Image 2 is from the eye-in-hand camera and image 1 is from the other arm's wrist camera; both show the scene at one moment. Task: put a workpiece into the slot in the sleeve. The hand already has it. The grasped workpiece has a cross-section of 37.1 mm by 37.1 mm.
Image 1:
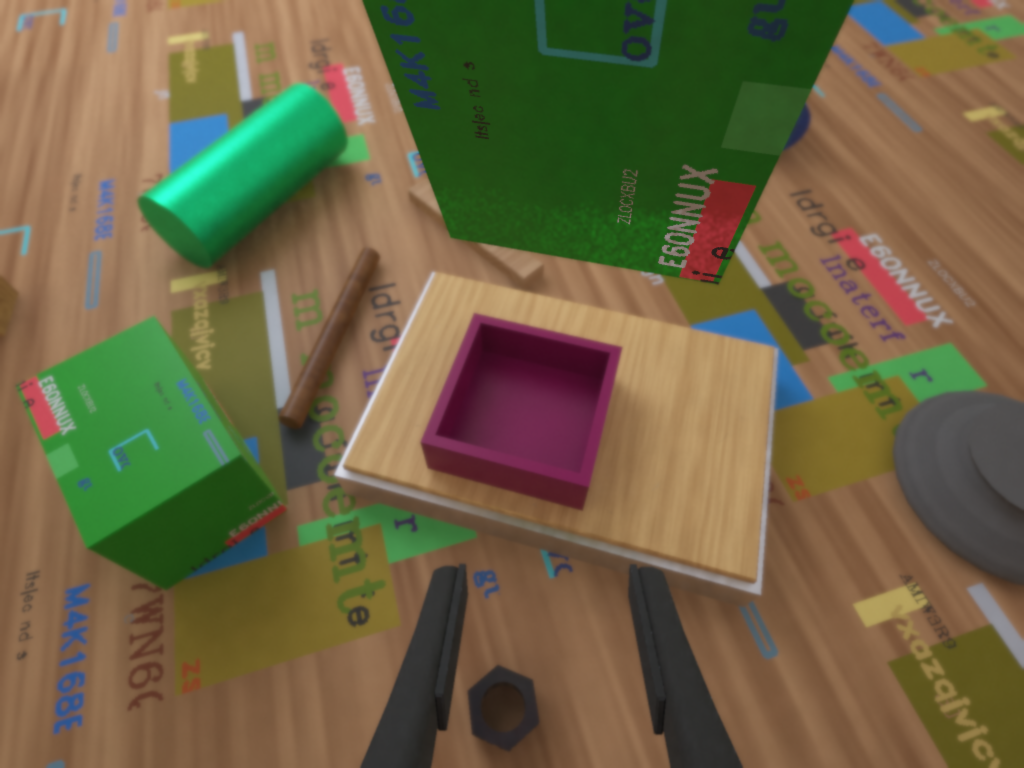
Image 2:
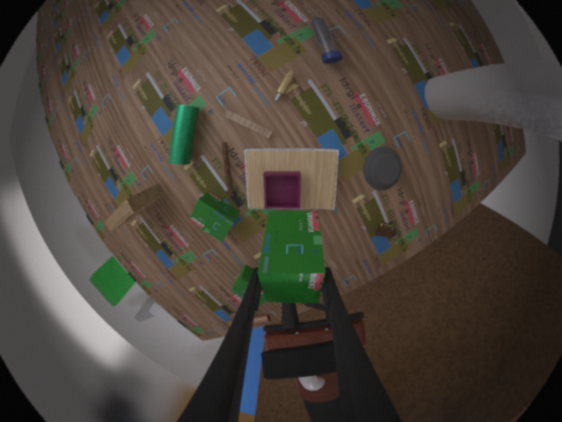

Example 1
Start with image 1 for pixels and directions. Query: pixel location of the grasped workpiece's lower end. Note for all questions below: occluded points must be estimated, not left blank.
(607, 149)

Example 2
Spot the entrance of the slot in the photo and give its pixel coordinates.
(526, 392)

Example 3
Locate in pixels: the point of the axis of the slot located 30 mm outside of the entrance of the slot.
(529, 322)

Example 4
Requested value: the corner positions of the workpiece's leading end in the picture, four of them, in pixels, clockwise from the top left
(514, 35), (757, 63), (718, 286), (450, 239)

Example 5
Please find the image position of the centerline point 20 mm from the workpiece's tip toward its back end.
(615, 33)

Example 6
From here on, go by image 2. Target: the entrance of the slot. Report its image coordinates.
(282, 191)

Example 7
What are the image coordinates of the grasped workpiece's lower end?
(293, 228)

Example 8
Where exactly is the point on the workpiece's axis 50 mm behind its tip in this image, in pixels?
(291, 282)

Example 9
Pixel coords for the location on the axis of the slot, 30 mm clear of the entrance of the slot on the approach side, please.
(281, 199)

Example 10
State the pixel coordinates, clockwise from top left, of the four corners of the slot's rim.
(265, 176), (298, 176), (297, 206), (266, 206)

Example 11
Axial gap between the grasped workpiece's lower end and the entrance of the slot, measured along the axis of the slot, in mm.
82.7 mm

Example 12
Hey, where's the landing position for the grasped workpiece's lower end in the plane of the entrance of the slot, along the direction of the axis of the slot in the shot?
(292, 197)

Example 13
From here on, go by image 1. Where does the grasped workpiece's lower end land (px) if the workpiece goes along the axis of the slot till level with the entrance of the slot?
(565, 424)

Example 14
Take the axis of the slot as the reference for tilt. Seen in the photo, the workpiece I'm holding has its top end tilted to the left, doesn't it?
Yes

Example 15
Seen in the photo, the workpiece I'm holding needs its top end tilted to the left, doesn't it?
No

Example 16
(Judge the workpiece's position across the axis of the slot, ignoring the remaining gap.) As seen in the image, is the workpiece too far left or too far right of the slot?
Too far right

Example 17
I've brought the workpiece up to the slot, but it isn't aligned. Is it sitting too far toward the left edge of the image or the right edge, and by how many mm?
The right edge, 11.0 mm

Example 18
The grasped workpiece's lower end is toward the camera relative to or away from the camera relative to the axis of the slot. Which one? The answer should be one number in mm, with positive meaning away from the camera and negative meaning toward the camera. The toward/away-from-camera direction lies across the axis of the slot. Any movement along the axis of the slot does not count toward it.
-8.8

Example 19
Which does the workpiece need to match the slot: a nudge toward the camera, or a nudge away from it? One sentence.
It needs a nudge away from the camera.

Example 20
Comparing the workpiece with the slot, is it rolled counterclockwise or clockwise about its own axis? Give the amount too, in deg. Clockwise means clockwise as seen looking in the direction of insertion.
Counterclockwise, 1 deg

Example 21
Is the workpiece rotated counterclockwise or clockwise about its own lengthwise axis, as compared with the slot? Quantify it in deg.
Counterclockwise, 1 deg

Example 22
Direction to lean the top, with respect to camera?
Away from the camera.

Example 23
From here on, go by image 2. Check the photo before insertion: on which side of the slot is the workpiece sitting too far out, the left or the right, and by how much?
The right, 12.6 mm

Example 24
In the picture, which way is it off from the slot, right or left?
right

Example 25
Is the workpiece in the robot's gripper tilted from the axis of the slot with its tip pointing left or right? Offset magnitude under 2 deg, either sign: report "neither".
neither
